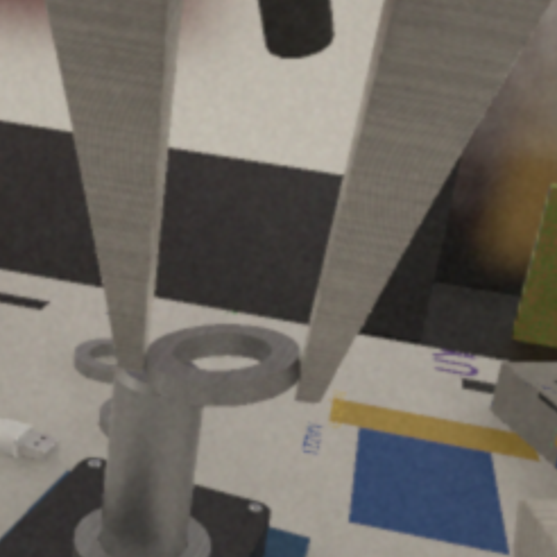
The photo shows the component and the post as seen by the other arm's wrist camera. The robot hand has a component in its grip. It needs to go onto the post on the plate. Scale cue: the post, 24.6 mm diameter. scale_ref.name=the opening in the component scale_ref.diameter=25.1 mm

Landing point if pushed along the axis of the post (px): (220, 389)
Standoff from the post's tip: 4.3 mm
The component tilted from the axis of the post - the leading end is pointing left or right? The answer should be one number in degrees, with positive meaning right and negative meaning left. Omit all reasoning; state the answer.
9
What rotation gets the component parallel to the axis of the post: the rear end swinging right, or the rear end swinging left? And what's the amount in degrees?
Right, 9 degrees
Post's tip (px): (161, 368)
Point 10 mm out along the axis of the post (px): (165, 333)
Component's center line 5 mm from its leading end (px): (222, 356)
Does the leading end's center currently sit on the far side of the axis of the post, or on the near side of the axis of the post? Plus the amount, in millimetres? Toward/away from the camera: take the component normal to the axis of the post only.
Near side, 8.7 mm
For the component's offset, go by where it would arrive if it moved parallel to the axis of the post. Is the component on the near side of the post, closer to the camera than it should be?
Yes
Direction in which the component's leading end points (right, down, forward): [0.03, 0.93, 0.36]
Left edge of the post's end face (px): (122, 364)
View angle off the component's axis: 67 degrees
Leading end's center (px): (222, 374)
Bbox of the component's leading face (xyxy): [146, 346, 299, 407]
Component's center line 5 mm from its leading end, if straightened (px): (225, 356)
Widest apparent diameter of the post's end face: 78 px
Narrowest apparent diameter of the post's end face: 32 px
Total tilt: 9 degrees
